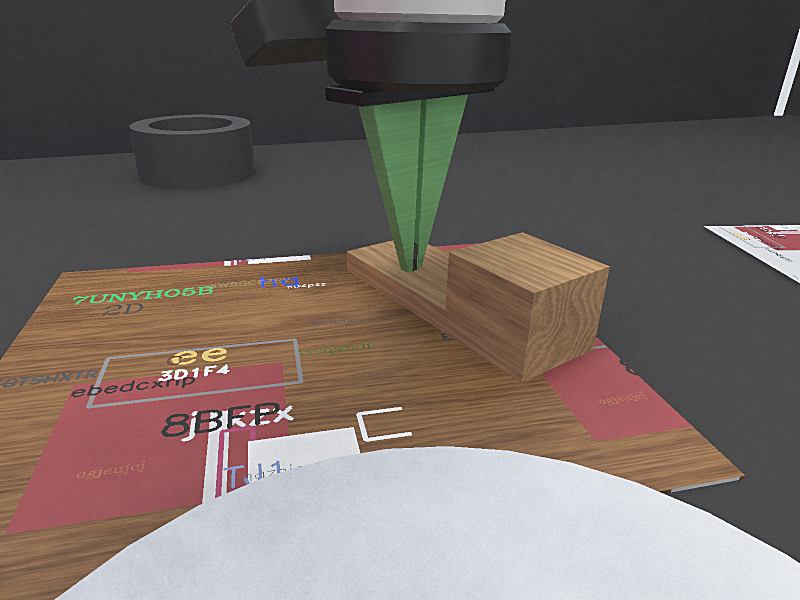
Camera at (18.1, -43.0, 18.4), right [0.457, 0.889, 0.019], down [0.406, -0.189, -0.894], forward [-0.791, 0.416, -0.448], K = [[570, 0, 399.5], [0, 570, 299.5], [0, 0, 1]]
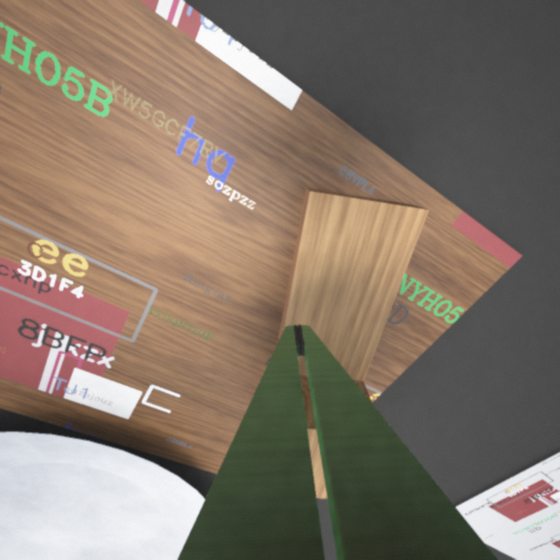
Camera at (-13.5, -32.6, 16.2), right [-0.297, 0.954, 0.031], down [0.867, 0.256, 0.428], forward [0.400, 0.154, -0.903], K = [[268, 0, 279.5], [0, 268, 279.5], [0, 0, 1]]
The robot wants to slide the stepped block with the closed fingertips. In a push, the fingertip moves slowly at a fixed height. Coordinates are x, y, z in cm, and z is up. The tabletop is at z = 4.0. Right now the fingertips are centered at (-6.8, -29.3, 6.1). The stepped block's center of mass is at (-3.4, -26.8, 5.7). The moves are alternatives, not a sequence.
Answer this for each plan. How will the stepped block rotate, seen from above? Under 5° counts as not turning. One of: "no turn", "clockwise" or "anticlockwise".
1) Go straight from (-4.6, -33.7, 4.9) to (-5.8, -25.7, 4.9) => clockwise
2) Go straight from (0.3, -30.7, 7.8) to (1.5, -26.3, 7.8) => anticlockwise
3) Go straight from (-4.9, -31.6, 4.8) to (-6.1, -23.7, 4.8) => clockwise
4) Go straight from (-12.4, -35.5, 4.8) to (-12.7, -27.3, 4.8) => clockwise
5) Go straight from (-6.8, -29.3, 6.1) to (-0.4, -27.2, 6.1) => anticlockwise
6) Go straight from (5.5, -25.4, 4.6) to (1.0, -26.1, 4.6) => no turn
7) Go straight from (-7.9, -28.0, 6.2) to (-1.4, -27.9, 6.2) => anticlockwise
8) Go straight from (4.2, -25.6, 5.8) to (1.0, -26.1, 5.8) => no turn
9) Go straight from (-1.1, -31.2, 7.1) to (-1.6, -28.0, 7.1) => anticlockwise
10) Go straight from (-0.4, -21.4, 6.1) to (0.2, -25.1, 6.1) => clockwise
